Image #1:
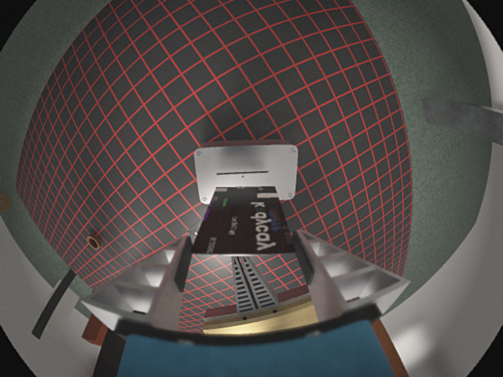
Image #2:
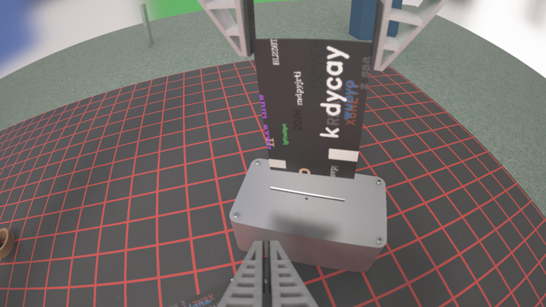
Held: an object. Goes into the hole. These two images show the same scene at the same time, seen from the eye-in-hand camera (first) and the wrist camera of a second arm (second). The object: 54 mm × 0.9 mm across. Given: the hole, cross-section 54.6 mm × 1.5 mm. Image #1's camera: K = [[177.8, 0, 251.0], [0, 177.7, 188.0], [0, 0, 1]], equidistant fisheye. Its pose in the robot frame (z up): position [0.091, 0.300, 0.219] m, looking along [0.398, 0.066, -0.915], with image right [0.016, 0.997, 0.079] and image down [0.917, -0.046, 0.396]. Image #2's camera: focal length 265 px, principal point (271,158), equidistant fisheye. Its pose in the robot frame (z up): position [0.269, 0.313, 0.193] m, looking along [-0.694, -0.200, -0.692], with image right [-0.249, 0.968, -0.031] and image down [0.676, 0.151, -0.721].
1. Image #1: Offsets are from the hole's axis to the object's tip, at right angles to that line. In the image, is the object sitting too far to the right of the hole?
Yes
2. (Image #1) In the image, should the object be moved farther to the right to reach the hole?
No
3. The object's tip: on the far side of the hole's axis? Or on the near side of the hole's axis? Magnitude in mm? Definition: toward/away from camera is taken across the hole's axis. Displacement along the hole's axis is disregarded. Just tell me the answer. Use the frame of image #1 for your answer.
4.7 mm to the far side
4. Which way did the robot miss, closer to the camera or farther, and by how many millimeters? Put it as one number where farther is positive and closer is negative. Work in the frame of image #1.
+4.7 mm
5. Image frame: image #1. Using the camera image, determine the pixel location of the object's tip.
(245,186)
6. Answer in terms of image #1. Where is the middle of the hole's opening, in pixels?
(242,172)
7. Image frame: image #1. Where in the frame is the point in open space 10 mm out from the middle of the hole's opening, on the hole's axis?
(243,176)
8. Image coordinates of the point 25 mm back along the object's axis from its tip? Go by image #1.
(244,199)
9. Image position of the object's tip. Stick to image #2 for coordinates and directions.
(311,174)
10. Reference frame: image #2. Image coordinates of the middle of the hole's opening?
(307,194)
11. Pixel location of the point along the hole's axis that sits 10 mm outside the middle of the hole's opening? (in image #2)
(308,185)
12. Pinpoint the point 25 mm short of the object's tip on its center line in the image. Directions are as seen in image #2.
(311,143)
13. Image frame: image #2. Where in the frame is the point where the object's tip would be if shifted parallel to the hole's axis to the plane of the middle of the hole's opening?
(308,199)
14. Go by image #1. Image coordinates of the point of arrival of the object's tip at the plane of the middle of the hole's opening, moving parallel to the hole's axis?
(244,177)
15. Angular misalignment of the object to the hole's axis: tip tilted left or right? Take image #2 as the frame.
right
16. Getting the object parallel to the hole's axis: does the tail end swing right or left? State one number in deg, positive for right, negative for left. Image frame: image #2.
4.0
